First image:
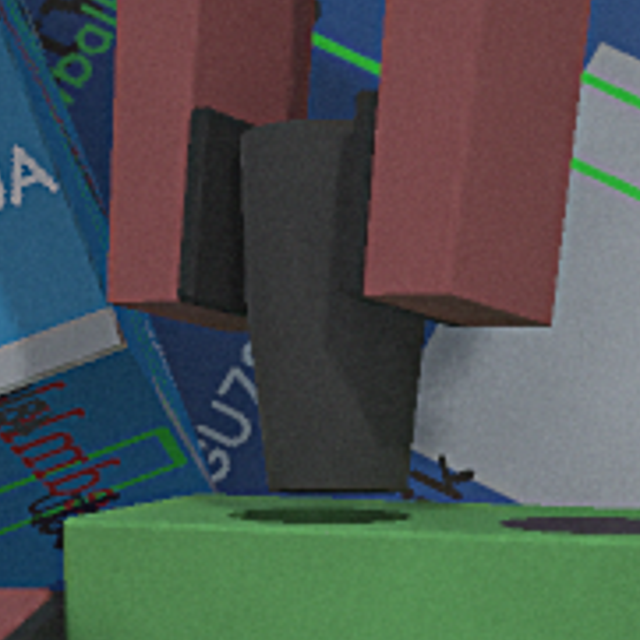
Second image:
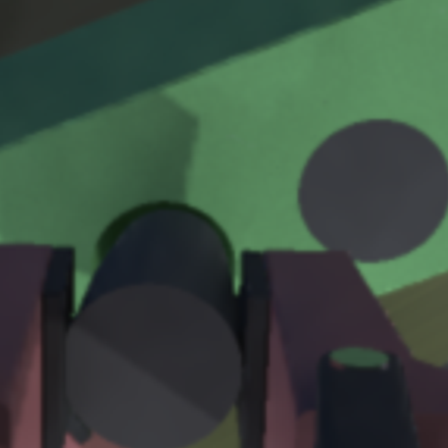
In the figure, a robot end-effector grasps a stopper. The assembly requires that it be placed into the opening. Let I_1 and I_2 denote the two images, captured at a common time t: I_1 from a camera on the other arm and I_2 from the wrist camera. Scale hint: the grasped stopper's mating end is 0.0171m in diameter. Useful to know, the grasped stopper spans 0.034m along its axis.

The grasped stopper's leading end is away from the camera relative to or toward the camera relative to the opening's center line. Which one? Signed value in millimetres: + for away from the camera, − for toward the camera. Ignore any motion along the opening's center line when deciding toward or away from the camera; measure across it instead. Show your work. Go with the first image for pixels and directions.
The first image: tip at (338, 491), opening at (321, 515)
The second image: tip at (169, 263), opening at (163, 269)
Let g be the gap along the axis, d the offset away from the first image's camera, and s the offset to the right in the first image
s ≈ 1.7 mm
In the first image it looks 2.4 mm out along the axis: 1.0 g + 0.09 d = 2.4
In the second image it looks -0.7 mm out along the axis: 0.4 g - 0.74 d - 0.54 s = -0.7
Solving: g = 2.3 mm, d = 1.0 mm
=> +1.0
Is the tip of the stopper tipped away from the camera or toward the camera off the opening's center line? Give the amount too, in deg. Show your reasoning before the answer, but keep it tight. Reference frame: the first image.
If it were straight, the stopper would be seen about 86° from end-on
It's seen about 92° from end-on
Its tail end leans 92 - 86 = 6° away from the camera, so its tip points toward the camera
=> toward, 6°
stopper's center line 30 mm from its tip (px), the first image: (336, 179)
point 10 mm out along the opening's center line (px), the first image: (321, 411)
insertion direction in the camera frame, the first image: [-0.02, 0.99, 0.15]
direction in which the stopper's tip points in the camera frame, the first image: [0.00, 1.00, 0.04]
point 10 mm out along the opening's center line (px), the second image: (164, 303)
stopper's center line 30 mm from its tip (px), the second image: (153, 356)
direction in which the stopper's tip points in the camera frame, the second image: [0.09, -0.34, 0.94]
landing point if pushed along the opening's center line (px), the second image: (169, 255)
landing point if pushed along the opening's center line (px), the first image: (338, 515)
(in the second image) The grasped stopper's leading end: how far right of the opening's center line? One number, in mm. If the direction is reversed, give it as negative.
+0.8
